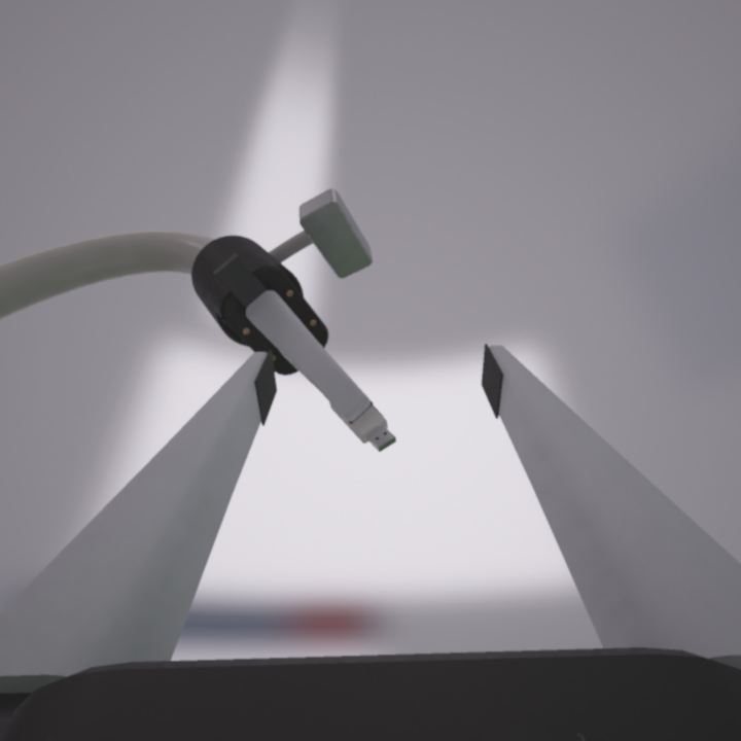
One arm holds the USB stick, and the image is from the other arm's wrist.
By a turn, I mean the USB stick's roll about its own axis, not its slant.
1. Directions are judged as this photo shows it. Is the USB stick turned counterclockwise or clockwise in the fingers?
clockwise
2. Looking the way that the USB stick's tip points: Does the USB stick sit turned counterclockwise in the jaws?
yes
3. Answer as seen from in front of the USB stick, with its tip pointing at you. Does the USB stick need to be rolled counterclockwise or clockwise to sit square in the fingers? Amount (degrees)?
counterclockwise, 19°
